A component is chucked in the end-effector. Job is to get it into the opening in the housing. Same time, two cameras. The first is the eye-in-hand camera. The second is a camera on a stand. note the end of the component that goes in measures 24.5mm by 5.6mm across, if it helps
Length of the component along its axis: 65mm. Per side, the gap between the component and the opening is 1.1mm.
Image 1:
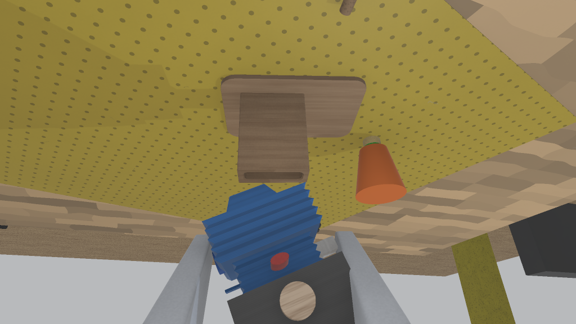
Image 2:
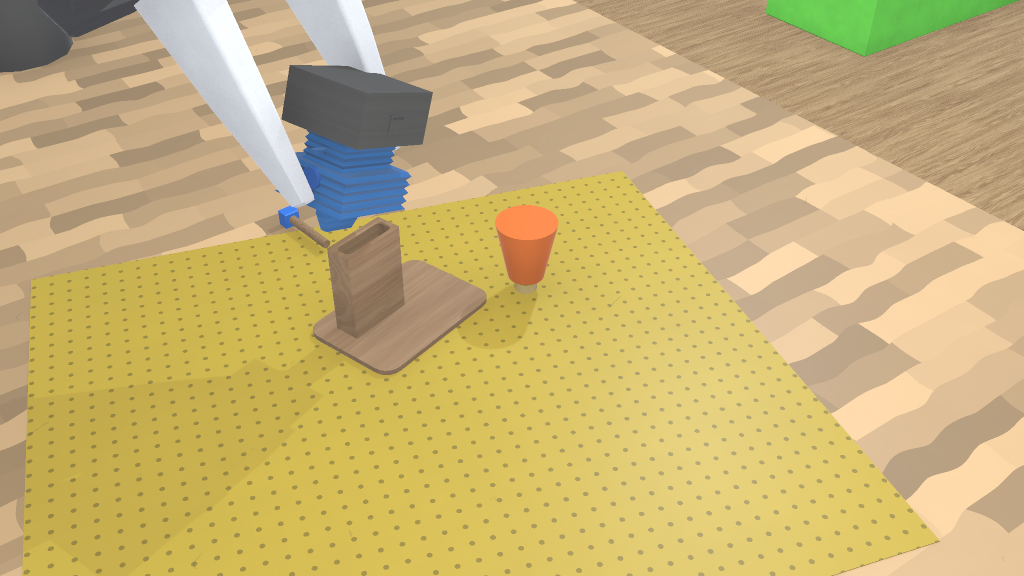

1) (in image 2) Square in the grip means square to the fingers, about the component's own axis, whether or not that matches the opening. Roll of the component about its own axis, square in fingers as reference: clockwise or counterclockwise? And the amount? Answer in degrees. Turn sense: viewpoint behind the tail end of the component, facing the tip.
0°
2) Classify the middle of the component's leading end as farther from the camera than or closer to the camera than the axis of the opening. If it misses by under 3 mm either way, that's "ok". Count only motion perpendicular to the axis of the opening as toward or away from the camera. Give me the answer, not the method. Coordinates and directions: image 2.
Closer
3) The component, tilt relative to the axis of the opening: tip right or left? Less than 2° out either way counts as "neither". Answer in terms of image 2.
Left
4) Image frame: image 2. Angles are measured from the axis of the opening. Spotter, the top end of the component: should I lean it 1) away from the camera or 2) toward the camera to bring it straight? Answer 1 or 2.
2
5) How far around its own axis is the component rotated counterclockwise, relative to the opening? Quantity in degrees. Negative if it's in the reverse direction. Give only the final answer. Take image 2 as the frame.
2
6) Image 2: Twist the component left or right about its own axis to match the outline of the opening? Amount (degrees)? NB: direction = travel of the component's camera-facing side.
2° left
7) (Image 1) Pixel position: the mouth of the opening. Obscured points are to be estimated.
(273, 176)
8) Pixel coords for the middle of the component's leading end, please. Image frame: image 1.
(247, 191)
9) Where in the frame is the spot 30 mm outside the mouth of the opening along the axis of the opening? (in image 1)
(274, 240)
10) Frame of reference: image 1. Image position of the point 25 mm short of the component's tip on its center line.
(268, 244)
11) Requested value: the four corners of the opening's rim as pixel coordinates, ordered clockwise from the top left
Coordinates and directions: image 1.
(243, 172), (302, 172), (301, 180), (244, 180)
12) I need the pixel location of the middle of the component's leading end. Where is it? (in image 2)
(336, 228)
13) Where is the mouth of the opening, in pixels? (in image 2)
(363, 237)
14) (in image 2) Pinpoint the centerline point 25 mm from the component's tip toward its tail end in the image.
(346, 172)
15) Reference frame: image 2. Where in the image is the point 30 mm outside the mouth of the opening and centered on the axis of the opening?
(357, 178)
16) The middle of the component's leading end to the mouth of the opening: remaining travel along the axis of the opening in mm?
9.3 mm
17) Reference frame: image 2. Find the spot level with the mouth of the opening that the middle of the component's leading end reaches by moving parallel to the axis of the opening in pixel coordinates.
(338, 246)
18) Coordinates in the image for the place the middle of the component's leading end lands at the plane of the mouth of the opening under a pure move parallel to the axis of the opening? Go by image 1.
(247, 172)
